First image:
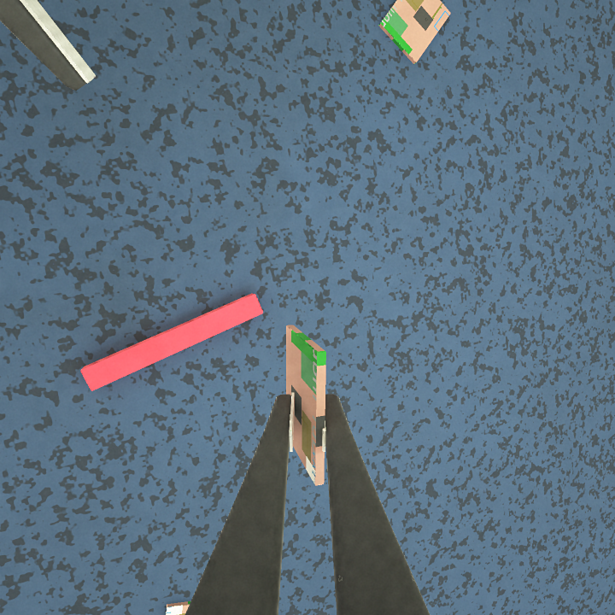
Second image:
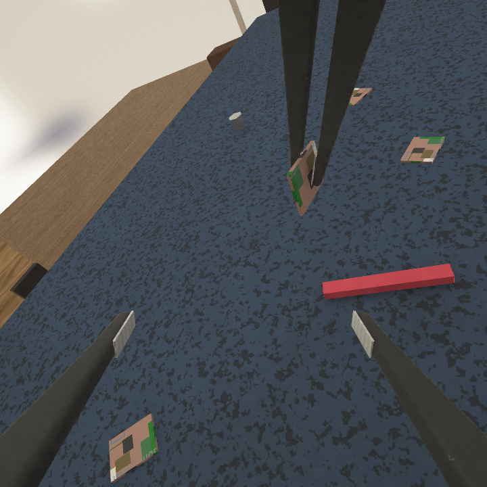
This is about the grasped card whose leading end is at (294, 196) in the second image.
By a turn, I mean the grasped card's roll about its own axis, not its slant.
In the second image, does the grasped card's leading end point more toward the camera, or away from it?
Toward
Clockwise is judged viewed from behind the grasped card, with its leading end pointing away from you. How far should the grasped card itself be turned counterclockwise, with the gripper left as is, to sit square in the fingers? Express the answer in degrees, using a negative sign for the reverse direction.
19
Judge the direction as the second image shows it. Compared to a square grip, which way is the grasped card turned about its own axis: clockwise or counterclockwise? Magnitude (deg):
Counterclockwise, 19°
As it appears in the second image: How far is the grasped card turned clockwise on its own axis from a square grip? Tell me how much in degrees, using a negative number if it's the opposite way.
-19
